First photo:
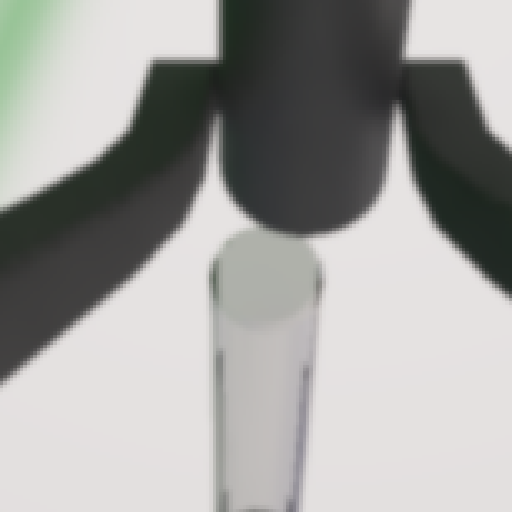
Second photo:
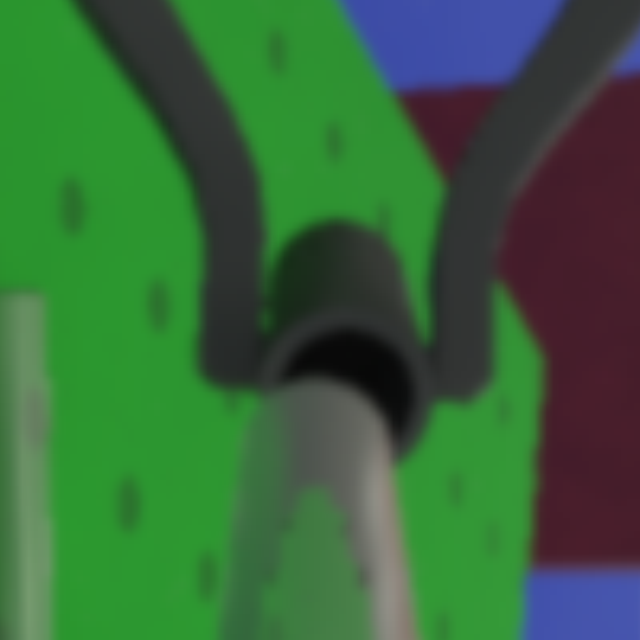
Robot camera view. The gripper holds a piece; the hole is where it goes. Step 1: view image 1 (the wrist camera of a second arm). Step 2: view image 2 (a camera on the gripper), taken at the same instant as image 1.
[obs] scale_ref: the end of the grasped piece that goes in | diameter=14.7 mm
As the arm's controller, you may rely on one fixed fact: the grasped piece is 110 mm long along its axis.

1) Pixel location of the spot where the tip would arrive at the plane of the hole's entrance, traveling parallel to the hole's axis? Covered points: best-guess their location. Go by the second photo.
(313, 397)
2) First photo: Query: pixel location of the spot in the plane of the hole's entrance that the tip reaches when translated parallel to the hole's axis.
(272, 155)
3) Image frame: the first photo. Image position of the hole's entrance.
(303, 159)
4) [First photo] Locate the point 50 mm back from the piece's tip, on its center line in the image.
(260, 446)
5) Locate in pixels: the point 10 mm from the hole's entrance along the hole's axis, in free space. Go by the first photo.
(300, 209)
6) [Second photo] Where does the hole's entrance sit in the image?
(346, 395)
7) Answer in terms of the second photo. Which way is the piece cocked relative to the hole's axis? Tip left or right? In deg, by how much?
0.0°
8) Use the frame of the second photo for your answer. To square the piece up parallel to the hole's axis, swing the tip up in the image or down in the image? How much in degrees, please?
0.0°
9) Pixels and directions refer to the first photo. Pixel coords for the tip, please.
(267, 272)
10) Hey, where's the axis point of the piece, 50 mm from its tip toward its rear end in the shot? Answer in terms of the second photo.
(316, 605)
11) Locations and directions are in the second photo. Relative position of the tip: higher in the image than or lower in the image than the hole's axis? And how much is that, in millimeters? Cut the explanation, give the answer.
Lower, 0.2 mm
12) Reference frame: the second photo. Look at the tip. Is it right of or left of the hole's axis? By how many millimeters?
Left, 3.6 mm
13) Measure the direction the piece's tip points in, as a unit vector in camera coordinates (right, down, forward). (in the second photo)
[-0.01, -0.18, 0.98]
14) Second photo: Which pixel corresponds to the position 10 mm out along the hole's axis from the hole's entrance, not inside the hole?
(348, 415)
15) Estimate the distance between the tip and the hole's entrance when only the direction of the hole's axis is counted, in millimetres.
25.0 mm
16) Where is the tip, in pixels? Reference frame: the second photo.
(314, 451)
